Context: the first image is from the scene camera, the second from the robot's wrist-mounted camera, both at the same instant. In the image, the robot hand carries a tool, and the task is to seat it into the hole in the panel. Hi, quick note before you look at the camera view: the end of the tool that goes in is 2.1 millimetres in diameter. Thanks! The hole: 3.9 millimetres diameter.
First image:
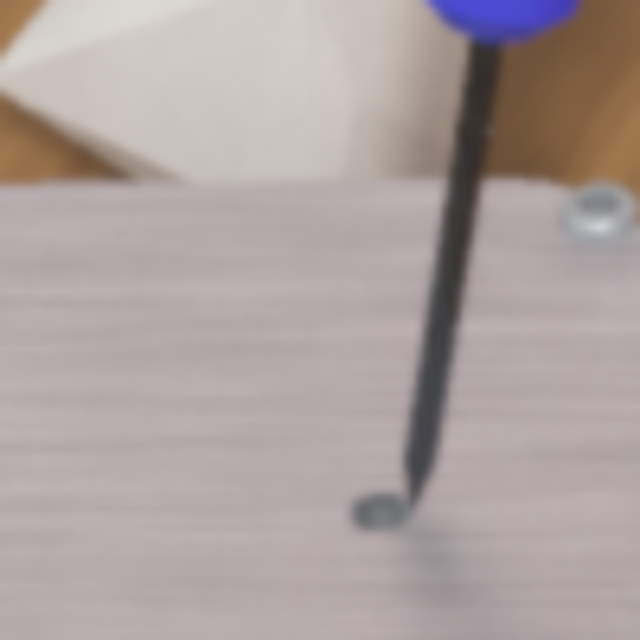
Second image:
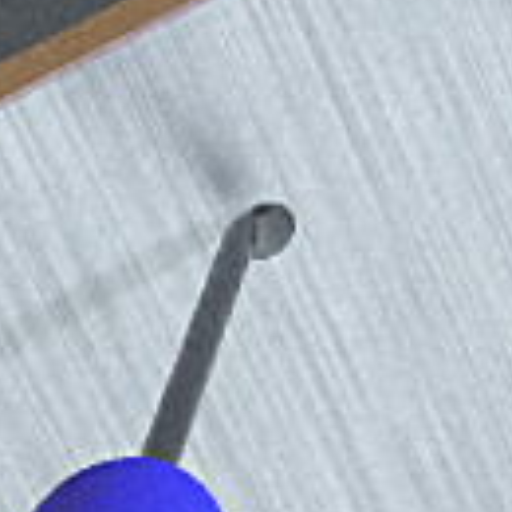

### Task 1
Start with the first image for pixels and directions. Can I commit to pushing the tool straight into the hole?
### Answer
Not yet. Tilt the tool's tail end 13° left and 11° closer to the camera, pivoting on its tip. Move the tool 2 mm left. Then guide it straight in.
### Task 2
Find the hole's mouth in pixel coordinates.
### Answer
(380, 512)
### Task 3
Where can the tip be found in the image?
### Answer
(412, 507)
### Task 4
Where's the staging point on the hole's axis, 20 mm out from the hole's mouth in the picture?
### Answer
(353, 239)
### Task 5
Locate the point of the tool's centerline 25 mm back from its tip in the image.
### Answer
(473, 124)
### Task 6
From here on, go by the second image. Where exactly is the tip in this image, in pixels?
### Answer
(249, 211)
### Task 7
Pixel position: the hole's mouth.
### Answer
(263, 231)
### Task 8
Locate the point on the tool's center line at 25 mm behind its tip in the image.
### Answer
(162, 451)
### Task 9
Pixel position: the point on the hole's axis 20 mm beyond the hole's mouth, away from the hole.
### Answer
(307, 436)
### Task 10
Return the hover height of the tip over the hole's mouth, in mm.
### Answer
0 mm
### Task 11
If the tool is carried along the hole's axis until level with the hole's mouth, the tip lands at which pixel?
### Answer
(249, 209)
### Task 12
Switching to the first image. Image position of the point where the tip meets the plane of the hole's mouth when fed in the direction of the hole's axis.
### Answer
(412, 509)
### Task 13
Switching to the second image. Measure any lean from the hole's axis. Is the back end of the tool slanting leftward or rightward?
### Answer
It slants leftward.
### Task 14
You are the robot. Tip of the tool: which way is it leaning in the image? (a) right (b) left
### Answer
a
